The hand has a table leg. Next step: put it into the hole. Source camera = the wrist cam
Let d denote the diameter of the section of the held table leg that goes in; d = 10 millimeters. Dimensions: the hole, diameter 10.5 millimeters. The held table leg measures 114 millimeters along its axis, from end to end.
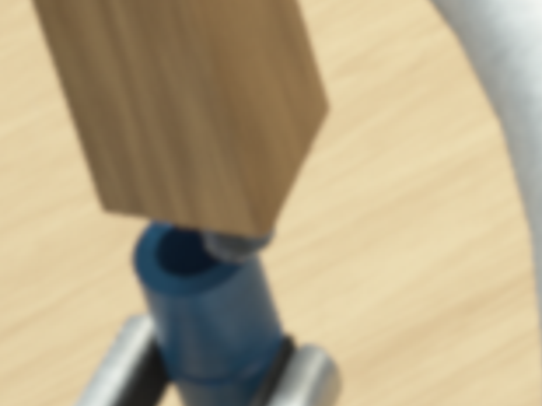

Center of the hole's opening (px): [192, 246]
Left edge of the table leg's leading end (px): [207, 246]
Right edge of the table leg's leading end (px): [276, 222]
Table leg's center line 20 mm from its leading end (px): [204, 116]
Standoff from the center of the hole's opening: 1.9 mm
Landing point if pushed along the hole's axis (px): [245, 245]
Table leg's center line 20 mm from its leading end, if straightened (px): [204, 116]
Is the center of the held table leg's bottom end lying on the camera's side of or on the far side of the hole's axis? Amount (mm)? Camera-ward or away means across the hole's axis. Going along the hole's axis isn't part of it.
2.8 mm to the camera's side
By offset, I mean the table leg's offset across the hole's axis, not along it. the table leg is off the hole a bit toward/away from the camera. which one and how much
toward, 2.8 mm
